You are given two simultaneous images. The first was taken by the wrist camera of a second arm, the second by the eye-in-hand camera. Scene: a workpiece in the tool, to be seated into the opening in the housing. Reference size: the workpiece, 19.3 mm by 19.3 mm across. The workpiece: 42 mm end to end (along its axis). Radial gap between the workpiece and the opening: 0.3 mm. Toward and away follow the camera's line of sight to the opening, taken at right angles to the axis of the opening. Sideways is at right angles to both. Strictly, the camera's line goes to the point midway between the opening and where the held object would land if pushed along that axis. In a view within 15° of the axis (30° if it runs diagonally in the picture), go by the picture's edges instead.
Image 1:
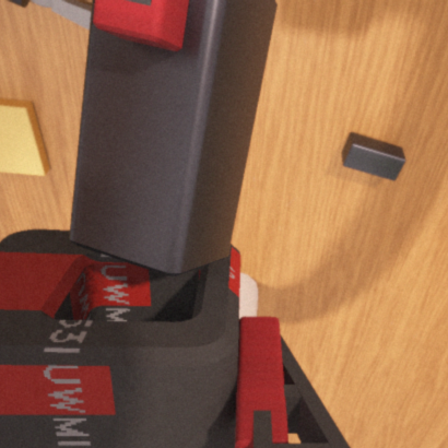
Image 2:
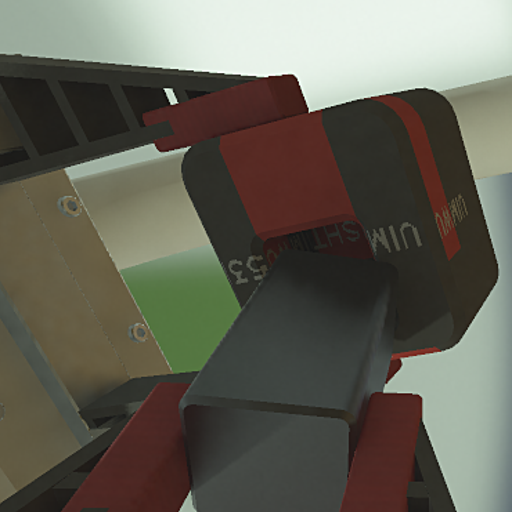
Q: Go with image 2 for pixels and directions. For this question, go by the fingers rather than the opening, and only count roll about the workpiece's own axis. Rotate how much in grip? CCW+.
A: +4°
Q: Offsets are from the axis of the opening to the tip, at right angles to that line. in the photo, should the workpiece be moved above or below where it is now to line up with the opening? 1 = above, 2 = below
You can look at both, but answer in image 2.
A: 1
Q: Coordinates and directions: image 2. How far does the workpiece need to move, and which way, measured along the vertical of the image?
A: 4.0 mm toward the top
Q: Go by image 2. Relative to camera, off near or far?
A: Near
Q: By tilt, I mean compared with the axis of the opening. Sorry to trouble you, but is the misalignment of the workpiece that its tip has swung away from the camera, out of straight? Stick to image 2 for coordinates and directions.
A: Yes
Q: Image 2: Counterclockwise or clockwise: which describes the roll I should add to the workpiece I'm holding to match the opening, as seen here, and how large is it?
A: Counterclockwise, 25°.
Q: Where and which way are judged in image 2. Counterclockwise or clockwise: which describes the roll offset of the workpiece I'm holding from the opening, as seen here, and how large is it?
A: Clockwise, 25°.
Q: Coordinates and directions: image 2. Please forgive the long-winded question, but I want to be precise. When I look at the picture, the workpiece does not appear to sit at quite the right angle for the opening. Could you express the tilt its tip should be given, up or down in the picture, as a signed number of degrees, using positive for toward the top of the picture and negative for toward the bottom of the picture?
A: -13°
